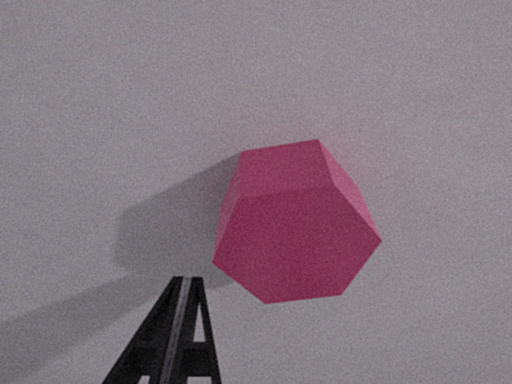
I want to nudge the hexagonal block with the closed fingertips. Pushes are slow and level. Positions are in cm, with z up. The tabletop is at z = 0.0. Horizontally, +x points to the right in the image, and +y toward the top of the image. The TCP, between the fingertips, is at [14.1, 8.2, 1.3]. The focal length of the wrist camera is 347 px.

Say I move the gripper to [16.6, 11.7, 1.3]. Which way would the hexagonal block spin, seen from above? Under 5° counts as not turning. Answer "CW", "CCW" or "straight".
CW

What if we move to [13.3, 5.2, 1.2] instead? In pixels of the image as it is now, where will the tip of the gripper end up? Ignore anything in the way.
[177, 335]

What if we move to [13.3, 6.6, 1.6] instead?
[172, 322]

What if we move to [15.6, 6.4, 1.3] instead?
[232, 318]

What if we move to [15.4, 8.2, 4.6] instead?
[216, 380]

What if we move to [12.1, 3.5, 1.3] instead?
[155, 359]

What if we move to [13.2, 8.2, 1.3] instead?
[164, 286]
